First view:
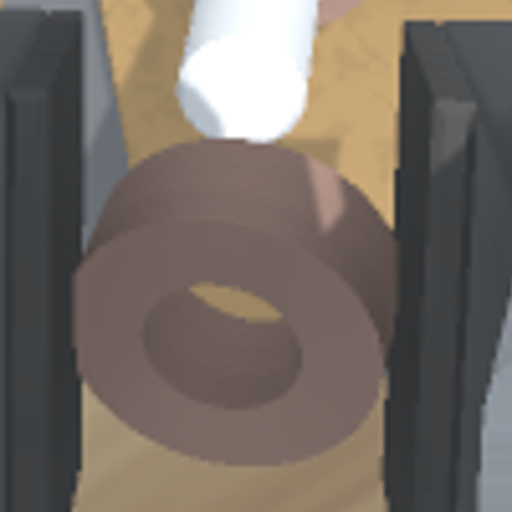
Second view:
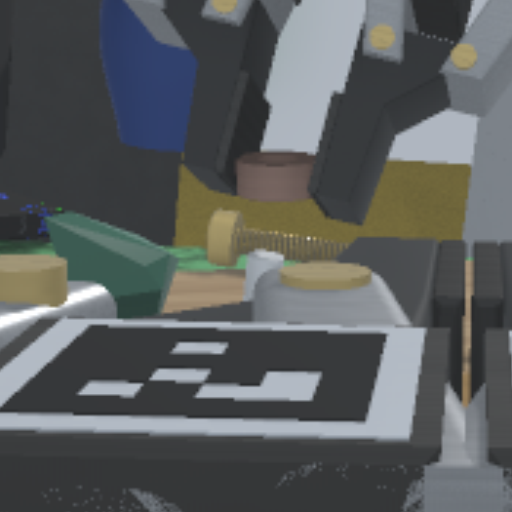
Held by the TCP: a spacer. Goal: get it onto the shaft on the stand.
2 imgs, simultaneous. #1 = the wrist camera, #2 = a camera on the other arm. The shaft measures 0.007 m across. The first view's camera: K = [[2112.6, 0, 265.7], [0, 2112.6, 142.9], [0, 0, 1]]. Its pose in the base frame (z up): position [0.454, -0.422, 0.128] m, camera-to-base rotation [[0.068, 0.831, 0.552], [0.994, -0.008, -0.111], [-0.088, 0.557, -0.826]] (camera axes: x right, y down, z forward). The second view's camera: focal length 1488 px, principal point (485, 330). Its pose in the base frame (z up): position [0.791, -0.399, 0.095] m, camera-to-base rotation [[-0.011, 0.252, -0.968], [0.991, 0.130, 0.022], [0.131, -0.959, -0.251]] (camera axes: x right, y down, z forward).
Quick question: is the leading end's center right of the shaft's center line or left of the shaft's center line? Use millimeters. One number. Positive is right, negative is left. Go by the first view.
+1.9
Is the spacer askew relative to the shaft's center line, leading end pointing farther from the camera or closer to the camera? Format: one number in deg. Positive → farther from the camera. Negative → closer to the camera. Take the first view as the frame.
-4
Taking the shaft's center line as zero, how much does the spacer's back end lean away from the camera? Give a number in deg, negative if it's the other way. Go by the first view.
+4
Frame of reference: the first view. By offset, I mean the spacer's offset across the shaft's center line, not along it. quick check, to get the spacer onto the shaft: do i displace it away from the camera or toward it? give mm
toward the camera, 1.5 mm
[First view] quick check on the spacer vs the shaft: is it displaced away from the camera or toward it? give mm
away from the camera, 1.5 mm
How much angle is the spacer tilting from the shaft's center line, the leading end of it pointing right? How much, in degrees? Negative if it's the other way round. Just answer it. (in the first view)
+6
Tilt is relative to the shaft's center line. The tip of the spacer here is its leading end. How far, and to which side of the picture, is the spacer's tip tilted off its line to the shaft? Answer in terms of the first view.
6° to the right
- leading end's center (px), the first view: (250, 260)
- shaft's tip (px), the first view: (240, 97)
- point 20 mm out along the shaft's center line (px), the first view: (198, 329)
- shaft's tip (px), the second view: (266, 254)
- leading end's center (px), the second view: (279, 193)
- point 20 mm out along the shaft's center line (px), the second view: (276, 149)
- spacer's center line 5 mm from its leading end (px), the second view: (278, 167)
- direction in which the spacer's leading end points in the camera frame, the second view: [-0.01, 0.96, 0.29]
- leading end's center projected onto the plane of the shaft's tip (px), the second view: (273, 257)
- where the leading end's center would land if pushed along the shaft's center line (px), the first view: (271, 125)
